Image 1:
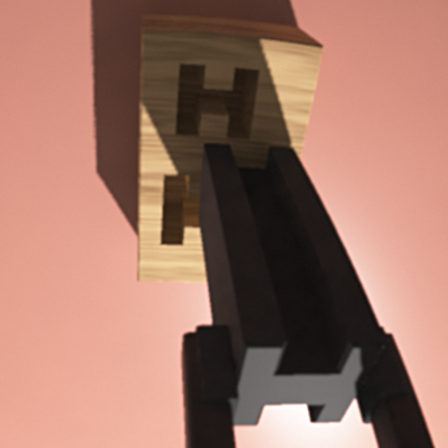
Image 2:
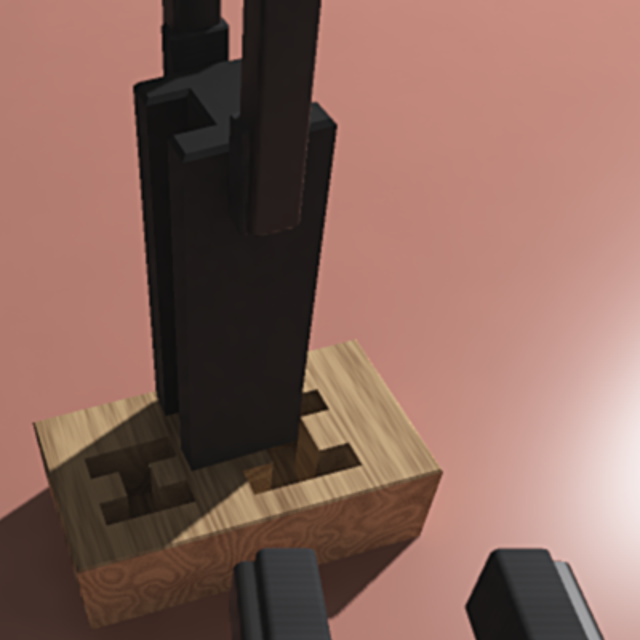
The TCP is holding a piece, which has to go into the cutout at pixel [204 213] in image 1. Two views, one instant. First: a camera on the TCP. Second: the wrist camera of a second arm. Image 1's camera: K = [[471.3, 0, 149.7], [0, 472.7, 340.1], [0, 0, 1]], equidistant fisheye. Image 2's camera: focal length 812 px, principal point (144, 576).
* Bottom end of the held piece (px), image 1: (244, 182)
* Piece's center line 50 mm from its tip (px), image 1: (266, 255)
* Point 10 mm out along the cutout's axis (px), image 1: (206, 226)
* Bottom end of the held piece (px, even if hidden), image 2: (224, 420)
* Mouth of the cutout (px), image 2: (287, 439)
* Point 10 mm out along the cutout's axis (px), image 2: (289, 418)
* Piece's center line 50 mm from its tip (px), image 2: (226, 298)
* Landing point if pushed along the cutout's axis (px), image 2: (224, 420)
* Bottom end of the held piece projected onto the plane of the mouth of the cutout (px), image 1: (243, 182)
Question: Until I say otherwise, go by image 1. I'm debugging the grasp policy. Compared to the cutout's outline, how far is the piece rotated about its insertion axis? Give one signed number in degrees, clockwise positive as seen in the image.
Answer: -2°
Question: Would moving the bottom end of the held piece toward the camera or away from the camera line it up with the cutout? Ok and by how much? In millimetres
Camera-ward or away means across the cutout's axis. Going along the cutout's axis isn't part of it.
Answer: Away, 11.2 mm
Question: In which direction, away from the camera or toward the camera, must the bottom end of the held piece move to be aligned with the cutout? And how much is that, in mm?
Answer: Away, 11.2 mm
